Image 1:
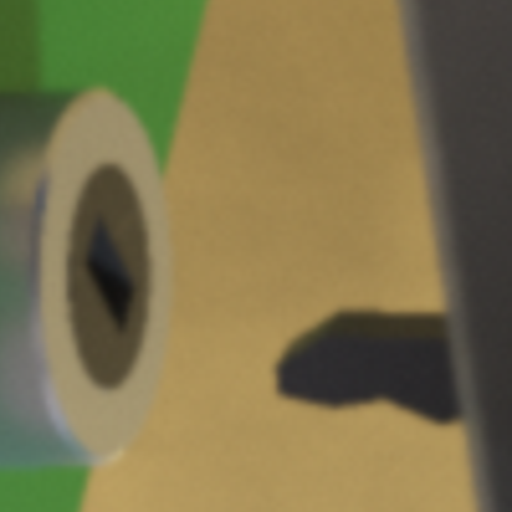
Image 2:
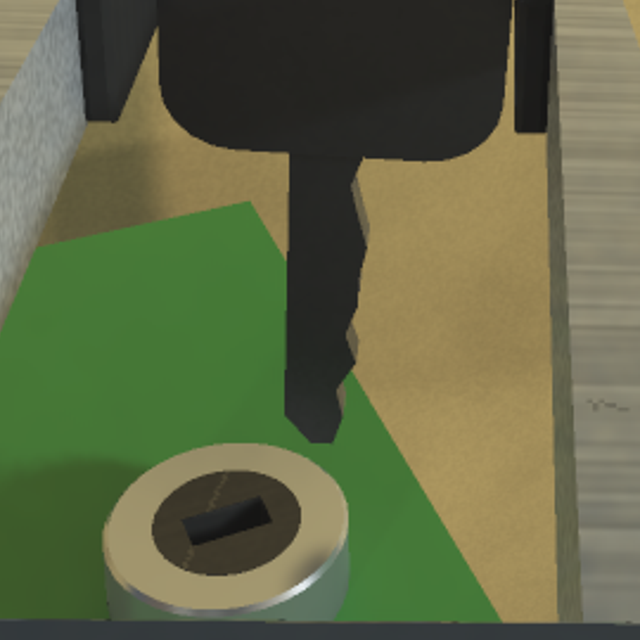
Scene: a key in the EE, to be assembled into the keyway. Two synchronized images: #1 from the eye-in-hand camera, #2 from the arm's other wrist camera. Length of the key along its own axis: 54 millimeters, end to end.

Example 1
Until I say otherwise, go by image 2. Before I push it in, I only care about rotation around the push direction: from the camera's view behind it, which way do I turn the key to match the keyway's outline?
Counterclockwise

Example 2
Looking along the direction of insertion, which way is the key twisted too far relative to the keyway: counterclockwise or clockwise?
clockwise

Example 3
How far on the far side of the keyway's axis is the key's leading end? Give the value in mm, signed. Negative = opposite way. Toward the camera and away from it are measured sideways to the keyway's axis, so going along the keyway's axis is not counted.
1.7

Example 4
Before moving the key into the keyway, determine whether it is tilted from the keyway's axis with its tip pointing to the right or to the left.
left

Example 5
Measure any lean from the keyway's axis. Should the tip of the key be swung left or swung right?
It should be swung right.

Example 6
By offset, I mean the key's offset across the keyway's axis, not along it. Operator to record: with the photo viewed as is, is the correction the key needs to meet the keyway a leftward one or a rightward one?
Leftward

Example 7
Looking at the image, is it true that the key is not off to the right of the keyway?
No

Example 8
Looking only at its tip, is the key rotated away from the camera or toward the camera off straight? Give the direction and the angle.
Away from the camera, 4°
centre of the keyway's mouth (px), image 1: (109,276)
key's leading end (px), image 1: (284,368)
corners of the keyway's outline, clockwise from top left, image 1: (97,213), (134,286), (121,338), (83,265)
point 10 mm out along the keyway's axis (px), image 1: (298,270)
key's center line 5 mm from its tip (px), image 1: (374,371)
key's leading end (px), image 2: (323,431)
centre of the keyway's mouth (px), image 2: (227,521)
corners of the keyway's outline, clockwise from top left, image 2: (181,520), (260,496), (273,522), (192,547)
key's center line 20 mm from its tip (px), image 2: (329,240)
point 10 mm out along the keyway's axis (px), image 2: (223,427)
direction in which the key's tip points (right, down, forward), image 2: [-0.11, 0.87, 0.48]
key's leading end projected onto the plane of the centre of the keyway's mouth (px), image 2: (323,498)
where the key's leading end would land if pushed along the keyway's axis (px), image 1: (150,372)

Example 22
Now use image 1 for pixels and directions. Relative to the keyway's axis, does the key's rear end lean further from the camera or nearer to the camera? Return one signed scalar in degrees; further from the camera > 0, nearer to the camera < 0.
-2

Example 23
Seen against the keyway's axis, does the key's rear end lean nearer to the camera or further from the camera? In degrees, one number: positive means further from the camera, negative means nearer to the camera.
-2
